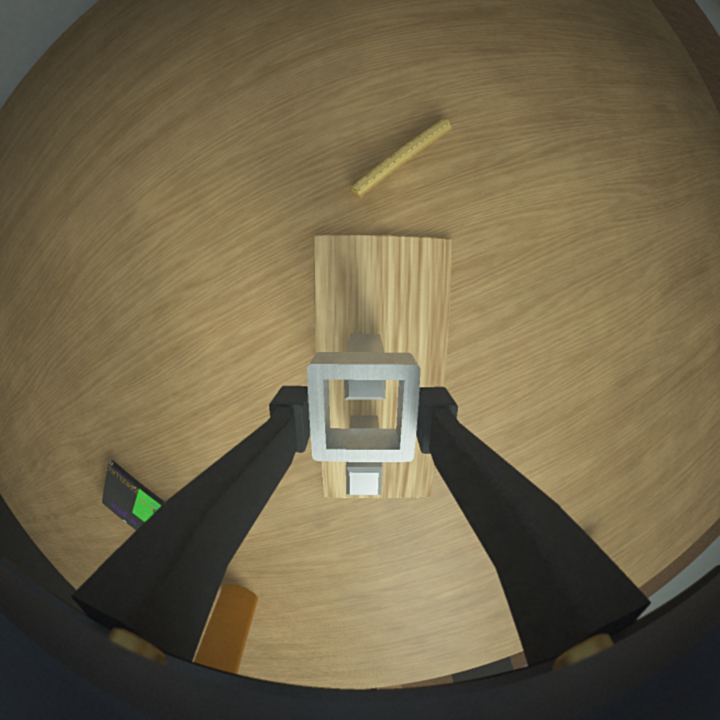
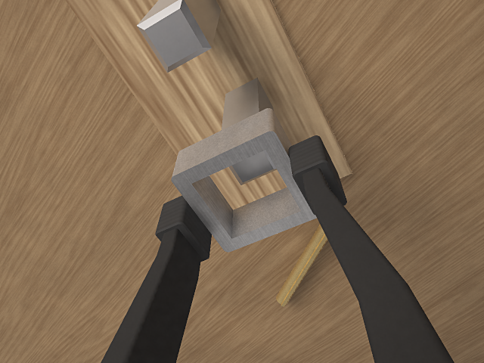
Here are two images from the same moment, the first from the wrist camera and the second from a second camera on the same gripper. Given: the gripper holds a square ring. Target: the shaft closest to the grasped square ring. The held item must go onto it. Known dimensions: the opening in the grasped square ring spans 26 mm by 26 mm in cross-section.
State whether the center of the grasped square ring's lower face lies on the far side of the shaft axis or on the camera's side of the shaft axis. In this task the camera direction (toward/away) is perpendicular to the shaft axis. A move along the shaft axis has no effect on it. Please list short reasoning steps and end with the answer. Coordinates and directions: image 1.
Image 1: leading end at (363, 398), shaft at (365, 381)
Image 2: leading end at (247, 170), shaft at (250, 162)
Let g be the gap along the axis, d the offset away from image 1's camera, and s the offset to the right in image 1
s ≈ -0.6 mm
In image 1 it looks 6.3 mm out along the axis: 0.33 g + 0.94 d + 0.01 s = 6.3
In image 2 it looks 2.7 mm out along the axis: 0.52 g - 0.76 d + 0.4 s = 2.7
Solving: g = 10.2 mm, d = 3.1 mm
Answer: far side
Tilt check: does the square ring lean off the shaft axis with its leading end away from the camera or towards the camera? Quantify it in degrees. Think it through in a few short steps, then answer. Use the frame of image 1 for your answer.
If it were straight, the square ring would be seen about 22° from end-on
It's seen about 22° from end-on
Its back end leans 22 - 22 = 0°
Answer: 0°
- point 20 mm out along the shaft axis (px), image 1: (365, 400)
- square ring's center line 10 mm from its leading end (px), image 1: (363, 409)
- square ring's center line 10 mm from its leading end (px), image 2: (247, 186)
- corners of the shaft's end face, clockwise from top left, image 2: (225, 156), (257, 141), (273, 169), (242, 182)
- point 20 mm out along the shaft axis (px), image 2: (250, 193)
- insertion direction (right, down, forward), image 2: [0.02, -0.57, 0.82]
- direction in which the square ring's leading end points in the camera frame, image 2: [0.02, -0.57, 0.82]
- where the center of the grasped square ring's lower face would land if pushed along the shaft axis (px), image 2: (247, 155)
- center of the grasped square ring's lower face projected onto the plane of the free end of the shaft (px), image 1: (363, 388)
